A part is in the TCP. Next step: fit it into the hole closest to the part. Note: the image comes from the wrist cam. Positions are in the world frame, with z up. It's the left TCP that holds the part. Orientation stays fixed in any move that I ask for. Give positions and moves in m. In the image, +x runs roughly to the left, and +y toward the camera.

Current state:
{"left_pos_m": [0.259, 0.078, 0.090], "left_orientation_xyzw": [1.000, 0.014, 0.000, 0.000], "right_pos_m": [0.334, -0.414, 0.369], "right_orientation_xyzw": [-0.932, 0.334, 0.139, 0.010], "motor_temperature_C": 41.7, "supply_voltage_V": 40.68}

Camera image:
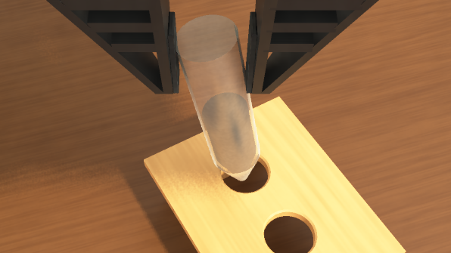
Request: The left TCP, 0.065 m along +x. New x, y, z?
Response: [0.324, 0.078, 0.090]
